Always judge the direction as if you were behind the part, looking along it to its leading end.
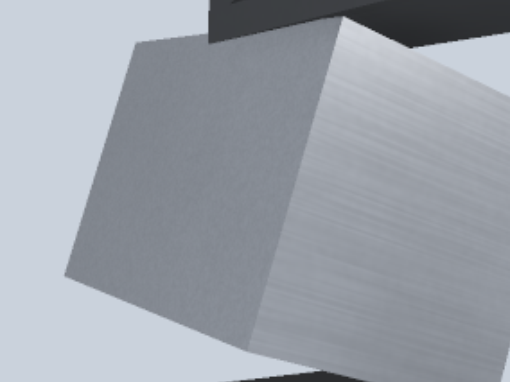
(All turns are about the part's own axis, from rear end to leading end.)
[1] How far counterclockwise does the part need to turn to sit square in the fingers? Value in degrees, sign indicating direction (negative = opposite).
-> +16.8
